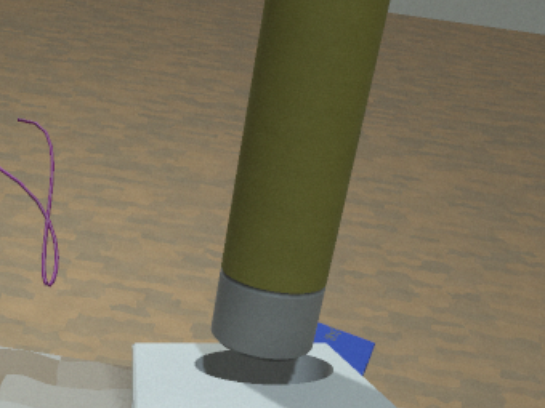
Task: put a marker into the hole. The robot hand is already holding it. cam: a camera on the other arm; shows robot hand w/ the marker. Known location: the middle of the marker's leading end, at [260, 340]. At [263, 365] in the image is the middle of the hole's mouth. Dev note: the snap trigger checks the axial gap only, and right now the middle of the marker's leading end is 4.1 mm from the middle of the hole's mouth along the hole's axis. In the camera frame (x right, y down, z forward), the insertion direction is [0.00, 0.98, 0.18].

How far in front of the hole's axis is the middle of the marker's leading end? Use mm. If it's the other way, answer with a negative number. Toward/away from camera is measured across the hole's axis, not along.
-2

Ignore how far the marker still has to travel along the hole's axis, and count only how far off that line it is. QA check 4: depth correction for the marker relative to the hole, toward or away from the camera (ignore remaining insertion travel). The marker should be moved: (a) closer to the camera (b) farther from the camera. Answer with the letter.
a

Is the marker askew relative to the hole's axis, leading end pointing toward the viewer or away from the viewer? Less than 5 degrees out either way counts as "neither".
away

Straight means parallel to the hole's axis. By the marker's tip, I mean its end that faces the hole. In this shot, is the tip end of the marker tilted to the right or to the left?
It's tilted to the left.

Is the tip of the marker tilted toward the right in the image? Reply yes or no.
no
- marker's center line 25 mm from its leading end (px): [286, 207]
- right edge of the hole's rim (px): [333, 368]
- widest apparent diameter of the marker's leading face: 91 px
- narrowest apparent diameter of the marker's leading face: 36 px
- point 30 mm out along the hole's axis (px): [268, 196]
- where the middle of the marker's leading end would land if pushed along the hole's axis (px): [259, 362]
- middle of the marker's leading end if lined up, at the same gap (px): [263, 343]
